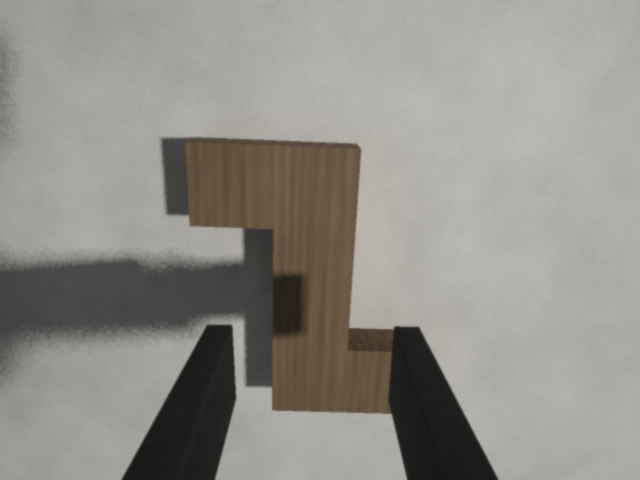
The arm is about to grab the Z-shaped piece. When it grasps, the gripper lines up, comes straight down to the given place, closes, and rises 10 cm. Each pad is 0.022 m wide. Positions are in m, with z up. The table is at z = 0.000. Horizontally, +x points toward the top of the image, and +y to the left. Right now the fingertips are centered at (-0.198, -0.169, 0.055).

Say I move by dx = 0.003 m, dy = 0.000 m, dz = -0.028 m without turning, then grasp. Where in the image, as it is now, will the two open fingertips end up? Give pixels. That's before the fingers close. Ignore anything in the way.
(248, 303) and (375, 305)

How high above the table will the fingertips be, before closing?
0.027 m

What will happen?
The fingers miss it, and close on air.

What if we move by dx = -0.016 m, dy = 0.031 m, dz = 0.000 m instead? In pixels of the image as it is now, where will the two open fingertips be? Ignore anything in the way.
(121, 414) and (272, 416)
